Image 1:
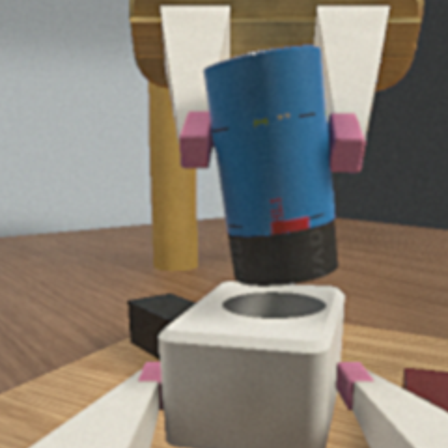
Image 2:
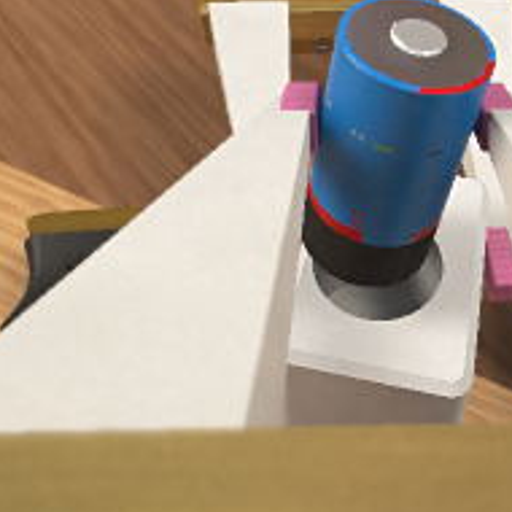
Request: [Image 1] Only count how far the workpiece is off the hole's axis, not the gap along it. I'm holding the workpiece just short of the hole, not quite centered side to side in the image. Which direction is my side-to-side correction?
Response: Leftward.

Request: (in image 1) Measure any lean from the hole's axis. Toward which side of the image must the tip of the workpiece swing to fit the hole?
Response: Left

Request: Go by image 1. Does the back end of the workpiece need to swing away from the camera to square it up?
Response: Yes

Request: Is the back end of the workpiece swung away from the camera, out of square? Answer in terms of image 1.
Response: No

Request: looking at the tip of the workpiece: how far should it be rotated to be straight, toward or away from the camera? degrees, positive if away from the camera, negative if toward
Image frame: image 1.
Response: -2°
